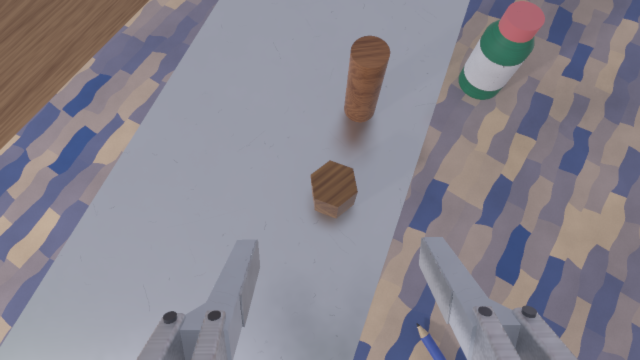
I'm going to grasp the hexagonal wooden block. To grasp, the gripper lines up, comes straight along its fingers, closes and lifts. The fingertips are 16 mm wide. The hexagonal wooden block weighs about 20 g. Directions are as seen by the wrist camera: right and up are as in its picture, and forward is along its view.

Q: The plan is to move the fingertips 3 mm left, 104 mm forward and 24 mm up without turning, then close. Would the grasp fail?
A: No
